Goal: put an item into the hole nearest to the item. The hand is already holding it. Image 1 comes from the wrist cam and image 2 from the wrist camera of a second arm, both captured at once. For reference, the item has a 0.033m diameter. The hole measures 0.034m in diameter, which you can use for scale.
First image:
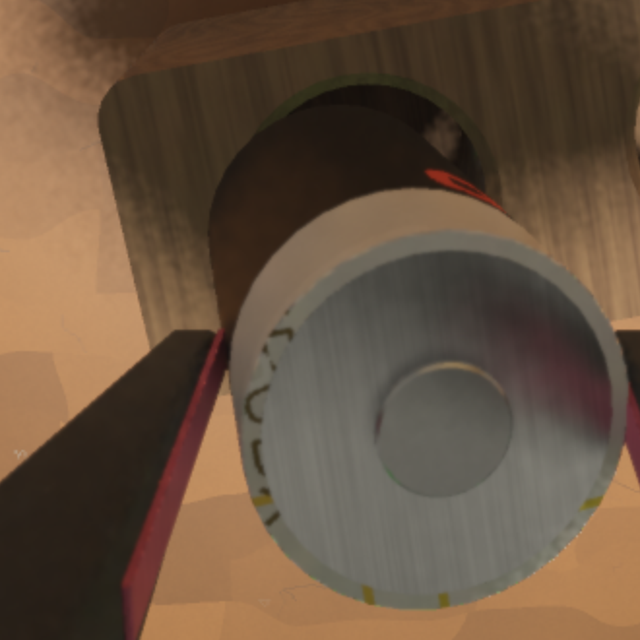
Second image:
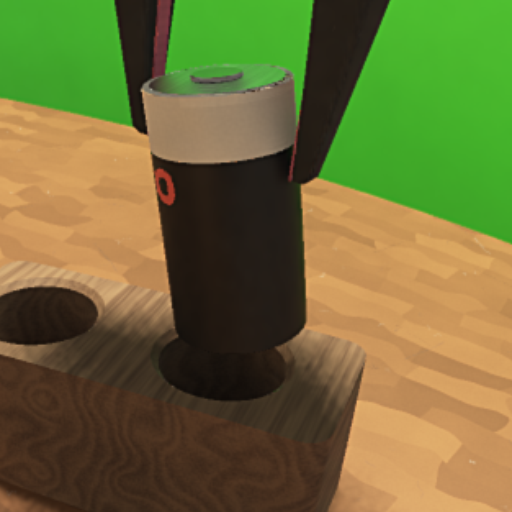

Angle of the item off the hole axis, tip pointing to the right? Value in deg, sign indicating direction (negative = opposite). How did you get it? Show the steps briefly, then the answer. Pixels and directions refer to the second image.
Tip at (240, 320)
50 mm back along its center line: (222, 125)
If it were straight, that would be at (257, 127)
The difference has a component of 35.2 px to the left
At about 4.56 px/mm, that's 35.2 / 4.56 = 7.7 mm
Its rear end leans asin(7.7 / 50) = 9° that way, so its tip points to the right
So: 9
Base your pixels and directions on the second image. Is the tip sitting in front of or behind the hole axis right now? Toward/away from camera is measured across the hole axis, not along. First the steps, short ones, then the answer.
The second image: tip at (240, 320), hole at (223, 357)
The first image: tip at (335, 228), hole at (368, 204)
Let g be the gap along the axis, d the offset away from the second image's camera, and s the offset to the right in the second image
s ≈ 3.6 mm
In the second image it looks 9.5 mm out along the axis: 0.83 g + 0.55 d - 0.01 s = 9.5
In the first image it looks 2.8 mm out along the axis: 0.29 g + 0.87 d + 0.4 s = 2.8
Solving: g = 13.4 mm, d = -2.9 mm
So: In front
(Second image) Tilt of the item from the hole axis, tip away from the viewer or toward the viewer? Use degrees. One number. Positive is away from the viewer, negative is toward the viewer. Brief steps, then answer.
If it were straight, the item would be seen about 59° from end-on
It's seen about 61° from end-on
Its rear end leans 61 - 59 = 2° away from the viewer, so its tip points toward the viewer
So: -2
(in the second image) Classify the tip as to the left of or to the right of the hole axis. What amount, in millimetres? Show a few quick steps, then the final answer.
Tip at (240, 320), hole at (223, 357)
Gap along the axis ≈ 13.3 mm
Pushed straight in, it lands at (236, 364)
Its miss has a component of 13.7 px to the right
Scale that way ≈ 3.85 px/mm
Offset = 13.7 / 3.85 = 3.6 mm
So: 3.6 mm right
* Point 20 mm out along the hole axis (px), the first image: (371, 251)
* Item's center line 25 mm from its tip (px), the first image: (368, 288)
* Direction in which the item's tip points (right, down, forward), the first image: [-0.20, -0.13, 0.97]
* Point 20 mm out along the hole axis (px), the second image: (228, 290)
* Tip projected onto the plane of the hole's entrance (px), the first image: (336, 198)
